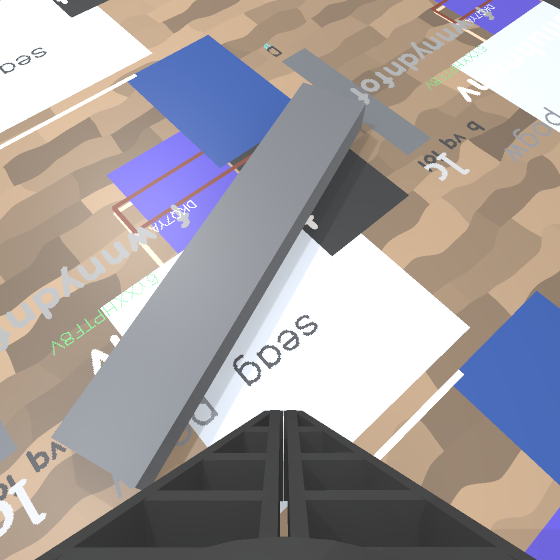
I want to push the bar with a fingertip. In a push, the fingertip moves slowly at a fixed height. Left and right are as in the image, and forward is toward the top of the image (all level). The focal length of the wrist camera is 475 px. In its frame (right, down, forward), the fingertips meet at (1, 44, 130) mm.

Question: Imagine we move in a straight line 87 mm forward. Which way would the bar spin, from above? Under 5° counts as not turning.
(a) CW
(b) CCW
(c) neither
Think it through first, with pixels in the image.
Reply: The push goes from (283, 439) to (281, 189).
In the image, it goes mostly up.
The center of mass is at (239, 249).
The push's line passes right of the center of mass.
Pushing up, right of the center of mass, turns it counterclockwise.
Answer: b
